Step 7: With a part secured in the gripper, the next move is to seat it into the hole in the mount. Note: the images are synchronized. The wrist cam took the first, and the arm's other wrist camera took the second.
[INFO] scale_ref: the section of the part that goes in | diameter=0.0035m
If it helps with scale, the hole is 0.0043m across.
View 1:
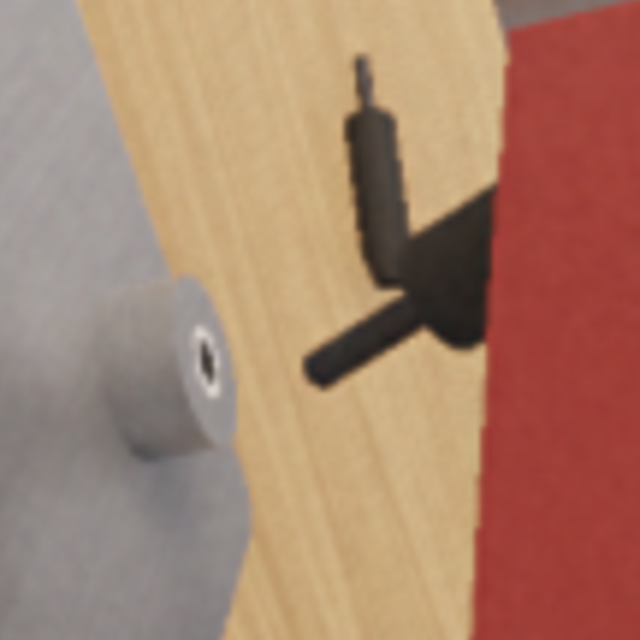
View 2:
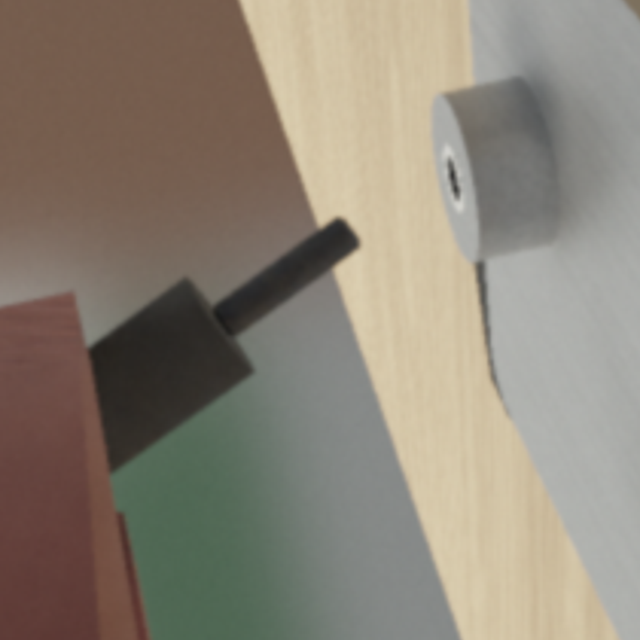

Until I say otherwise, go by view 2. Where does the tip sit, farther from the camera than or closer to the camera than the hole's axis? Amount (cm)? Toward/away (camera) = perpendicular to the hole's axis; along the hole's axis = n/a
closer, 0.5 cm

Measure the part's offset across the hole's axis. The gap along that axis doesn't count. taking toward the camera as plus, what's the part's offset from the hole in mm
+5 mm

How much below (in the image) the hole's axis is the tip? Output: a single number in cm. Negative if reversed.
0.2

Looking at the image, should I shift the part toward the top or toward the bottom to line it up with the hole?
Shift it toward the top of the image.

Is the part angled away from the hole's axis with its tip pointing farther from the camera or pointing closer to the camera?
closer

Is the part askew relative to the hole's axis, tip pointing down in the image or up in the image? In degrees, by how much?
up, 24°
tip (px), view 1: [311, 375]
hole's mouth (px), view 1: [206, 361]
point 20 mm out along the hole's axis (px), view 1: [428, 314]
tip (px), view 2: [353, 229]
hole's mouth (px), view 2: [453, 178]
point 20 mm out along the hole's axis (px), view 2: [231, 226]
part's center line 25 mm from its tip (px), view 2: [119, 396]
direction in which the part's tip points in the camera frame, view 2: [0.79, -0.58, -0.18]
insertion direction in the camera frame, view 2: [0.98, -0.21, -0.07]
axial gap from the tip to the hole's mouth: 1.0 cm
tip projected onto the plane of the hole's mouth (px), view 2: [470, 203]
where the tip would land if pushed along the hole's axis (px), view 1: [197, 398]

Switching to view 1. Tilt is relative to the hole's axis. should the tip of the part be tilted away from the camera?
no

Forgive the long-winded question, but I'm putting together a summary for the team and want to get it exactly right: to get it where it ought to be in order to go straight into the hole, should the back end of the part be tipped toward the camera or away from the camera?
Away

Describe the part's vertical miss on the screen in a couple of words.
Too far down

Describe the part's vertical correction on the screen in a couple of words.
Move it up
